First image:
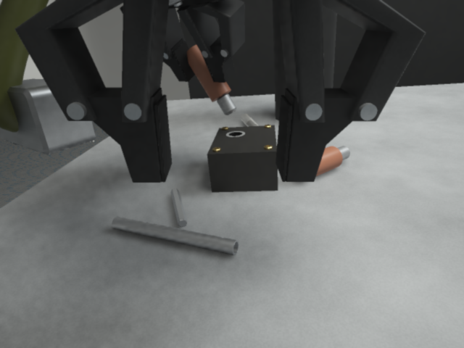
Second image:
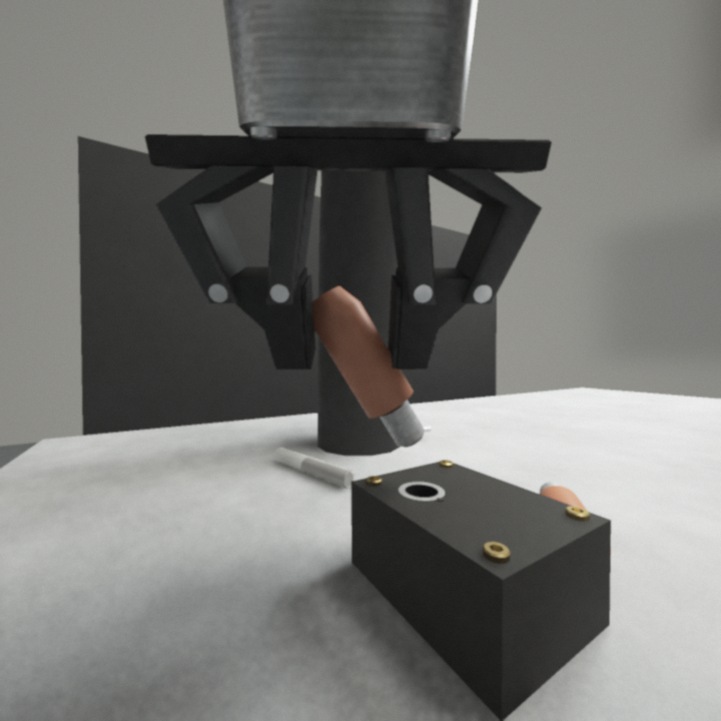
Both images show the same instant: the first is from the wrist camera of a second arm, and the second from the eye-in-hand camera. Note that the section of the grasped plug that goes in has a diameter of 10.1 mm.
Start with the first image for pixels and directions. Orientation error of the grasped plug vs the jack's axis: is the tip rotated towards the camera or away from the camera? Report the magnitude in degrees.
Towards, 17 degrees
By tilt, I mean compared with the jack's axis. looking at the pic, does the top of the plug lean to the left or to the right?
left
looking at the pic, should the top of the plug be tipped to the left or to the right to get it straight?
right
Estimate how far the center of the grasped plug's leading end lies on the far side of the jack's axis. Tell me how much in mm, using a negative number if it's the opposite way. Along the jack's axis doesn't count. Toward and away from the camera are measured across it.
2.2
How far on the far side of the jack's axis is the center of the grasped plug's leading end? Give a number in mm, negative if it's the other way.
2.2
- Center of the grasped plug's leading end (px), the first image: (231, 112)
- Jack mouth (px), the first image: (235, 134)
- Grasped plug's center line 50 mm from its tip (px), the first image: (194, 52)
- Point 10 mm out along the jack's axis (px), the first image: (234, 120)
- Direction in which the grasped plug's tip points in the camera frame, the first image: [0.52, 0.84, 0.11]
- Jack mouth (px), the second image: (421, 490)
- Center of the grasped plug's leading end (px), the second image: (413, 440)
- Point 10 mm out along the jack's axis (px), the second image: (421, 459)
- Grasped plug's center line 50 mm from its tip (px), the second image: (329, 303)
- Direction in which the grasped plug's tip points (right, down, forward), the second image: [0.52, 0.85, 0.09]
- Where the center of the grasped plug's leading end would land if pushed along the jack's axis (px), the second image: (412, 489)
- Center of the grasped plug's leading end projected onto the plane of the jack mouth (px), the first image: (233, 133)
